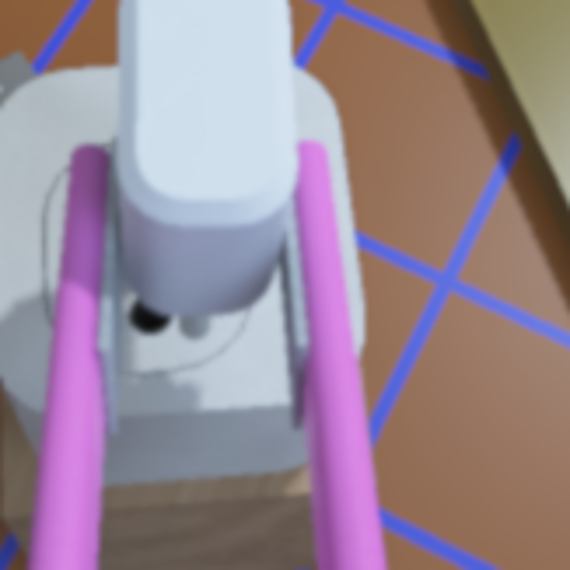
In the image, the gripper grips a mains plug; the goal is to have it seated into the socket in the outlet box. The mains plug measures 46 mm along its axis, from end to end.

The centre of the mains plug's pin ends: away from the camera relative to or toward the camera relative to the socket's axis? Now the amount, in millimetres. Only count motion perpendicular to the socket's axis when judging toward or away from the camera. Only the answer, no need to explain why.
5.2 mm toward
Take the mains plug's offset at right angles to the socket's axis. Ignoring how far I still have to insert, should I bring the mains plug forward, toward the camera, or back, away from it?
I should bring it back.
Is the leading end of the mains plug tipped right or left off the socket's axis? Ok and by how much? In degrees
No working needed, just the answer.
2 deg left
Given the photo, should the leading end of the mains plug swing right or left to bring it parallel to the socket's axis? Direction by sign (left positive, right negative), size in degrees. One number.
-2
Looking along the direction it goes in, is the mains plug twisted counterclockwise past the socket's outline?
No.
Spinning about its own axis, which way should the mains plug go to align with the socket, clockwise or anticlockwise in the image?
It should go anticlockwise.
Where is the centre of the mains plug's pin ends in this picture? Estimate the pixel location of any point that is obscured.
(193, 259)
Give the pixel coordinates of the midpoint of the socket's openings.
(147, 251)
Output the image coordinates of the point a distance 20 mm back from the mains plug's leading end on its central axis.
(198, 192)
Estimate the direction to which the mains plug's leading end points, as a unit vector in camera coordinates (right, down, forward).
[-0.07, 0.42, 0.90]
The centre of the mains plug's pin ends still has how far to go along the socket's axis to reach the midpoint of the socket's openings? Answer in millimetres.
8.0 mm
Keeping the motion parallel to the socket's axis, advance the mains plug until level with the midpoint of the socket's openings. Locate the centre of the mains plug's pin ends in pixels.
(194, 282)
